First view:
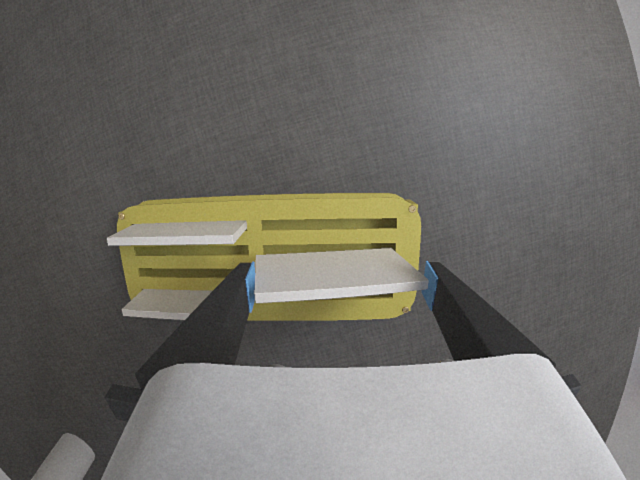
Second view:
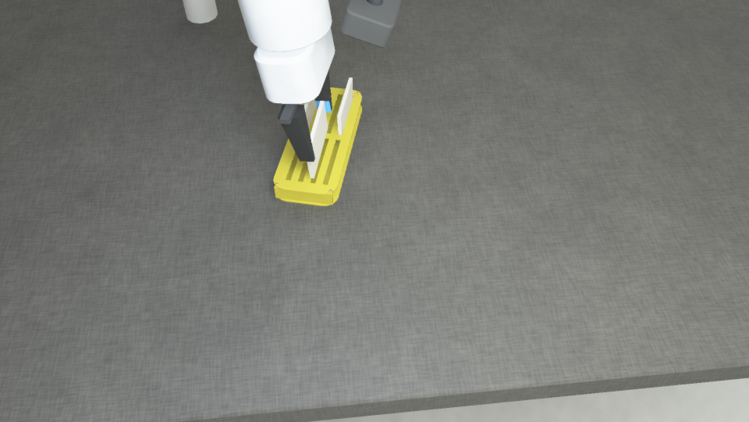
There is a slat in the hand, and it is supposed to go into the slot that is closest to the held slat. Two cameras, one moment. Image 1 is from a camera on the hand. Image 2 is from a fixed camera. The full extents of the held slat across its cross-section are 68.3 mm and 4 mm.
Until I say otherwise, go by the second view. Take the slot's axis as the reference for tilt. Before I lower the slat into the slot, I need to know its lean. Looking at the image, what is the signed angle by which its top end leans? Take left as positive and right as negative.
3°

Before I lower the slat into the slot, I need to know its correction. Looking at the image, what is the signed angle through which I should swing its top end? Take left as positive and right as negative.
-3°

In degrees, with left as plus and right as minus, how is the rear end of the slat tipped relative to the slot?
+3°

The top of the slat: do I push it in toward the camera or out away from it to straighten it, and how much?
Out away from the camera, 9 degrees

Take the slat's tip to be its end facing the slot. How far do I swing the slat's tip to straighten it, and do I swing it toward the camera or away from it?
9°, toward the camera

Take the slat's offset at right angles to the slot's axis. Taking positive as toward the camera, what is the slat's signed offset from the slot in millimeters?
-2 mm

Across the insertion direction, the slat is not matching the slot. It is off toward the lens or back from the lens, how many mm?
Back from the lens, 2 mm.
